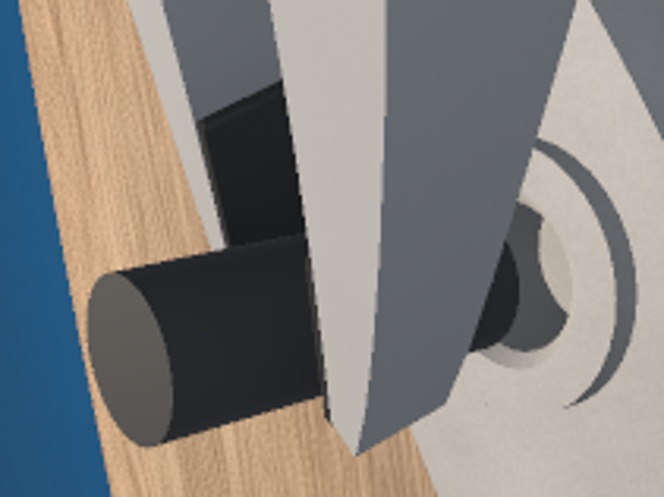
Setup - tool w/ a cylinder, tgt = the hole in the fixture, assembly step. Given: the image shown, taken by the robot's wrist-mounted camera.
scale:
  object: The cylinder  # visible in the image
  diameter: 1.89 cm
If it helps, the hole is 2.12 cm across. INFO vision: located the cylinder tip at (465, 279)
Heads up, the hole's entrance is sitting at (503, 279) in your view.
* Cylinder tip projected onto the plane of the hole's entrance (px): (504, 269)
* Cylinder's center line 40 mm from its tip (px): (204, 341)
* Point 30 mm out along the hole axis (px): (329, 324)
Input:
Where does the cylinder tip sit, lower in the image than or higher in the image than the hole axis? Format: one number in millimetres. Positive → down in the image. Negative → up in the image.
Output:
-1
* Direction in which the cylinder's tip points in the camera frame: [0.82, -0.29, 0.49]
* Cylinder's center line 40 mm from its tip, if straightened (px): (203, 347)
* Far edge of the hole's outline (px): (453, 291)
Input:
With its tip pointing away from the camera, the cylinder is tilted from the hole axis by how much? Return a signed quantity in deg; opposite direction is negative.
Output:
+0.9
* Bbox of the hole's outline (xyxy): [449, 202, 562, 354]
